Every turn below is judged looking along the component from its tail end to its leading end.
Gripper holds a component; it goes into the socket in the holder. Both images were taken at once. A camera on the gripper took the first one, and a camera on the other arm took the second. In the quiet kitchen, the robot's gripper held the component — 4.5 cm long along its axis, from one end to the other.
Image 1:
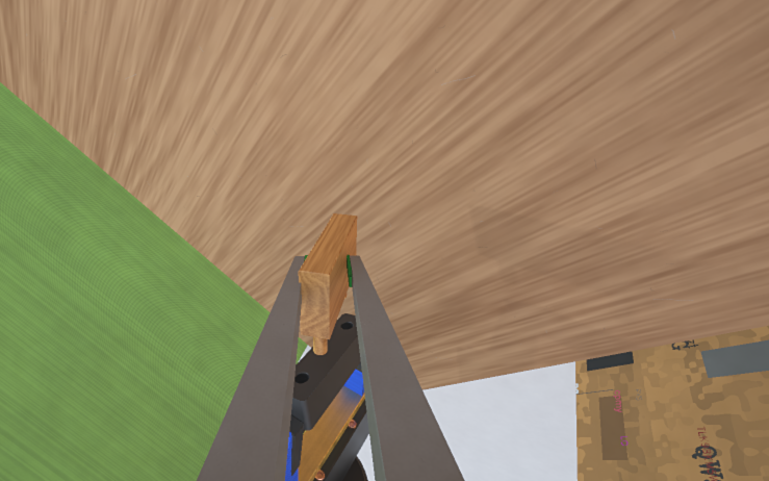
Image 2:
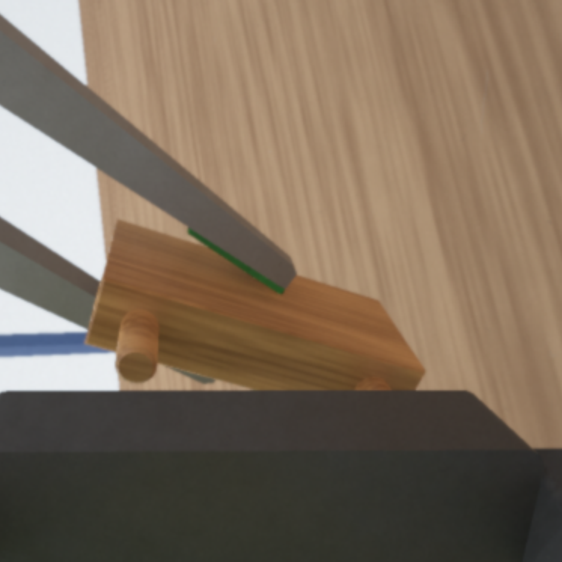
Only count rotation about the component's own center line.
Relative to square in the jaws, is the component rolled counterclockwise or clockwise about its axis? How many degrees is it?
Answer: clockwise, 15°

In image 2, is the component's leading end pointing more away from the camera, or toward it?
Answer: toward

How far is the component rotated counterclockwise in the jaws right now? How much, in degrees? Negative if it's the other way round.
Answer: -15
